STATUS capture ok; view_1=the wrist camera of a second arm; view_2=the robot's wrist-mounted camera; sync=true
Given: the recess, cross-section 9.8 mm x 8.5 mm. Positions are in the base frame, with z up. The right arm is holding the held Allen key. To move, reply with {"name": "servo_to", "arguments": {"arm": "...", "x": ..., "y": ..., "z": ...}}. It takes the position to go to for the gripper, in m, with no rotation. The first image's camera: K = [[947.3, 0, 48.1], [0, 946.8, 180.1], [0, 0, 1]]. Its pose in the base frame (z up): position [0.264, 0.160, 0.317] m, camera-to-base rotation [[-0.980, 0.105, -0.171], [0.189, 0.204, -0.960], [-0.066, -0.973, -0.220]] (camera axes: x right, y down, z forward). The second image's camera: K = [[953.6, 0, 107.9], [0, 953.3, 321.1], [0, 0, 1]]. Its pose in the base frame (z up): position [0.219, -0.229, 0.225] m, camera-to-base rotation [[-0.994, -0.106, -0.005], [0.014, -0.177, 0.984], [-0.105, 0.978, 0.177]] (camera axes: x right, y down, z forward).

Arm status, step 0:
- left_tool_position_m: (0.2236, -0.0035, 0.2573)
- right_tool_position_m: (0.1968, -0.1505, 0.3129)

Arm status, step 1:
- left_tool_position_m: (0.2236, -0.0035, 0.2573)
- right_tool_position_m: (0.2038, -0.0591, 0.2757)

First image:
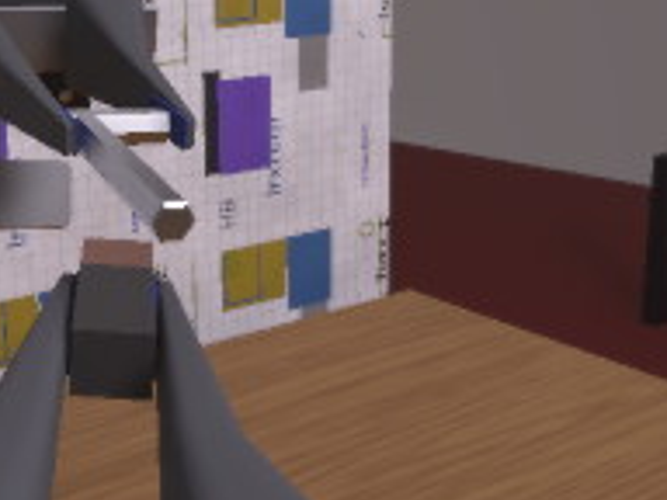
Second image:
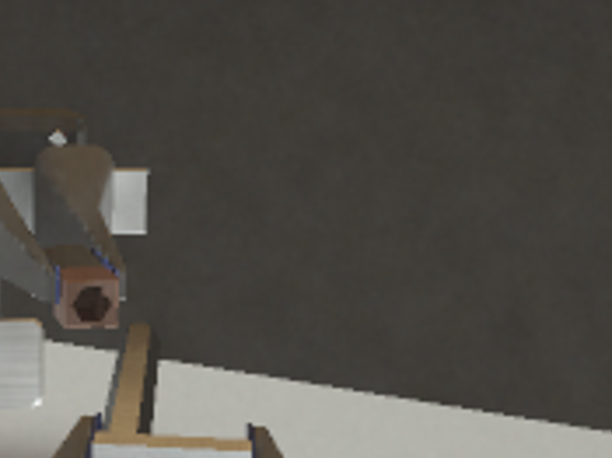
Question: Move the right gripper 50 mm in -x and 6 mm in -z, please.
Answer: {"name": "servo_to", "arguments": {"arm": "right", "x": 0.1538, "y": -0.0591, "z": 0.2697}}
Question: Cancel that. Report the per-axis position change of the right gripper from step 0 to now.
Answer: (0.0070, 0.0914, -0.0372)
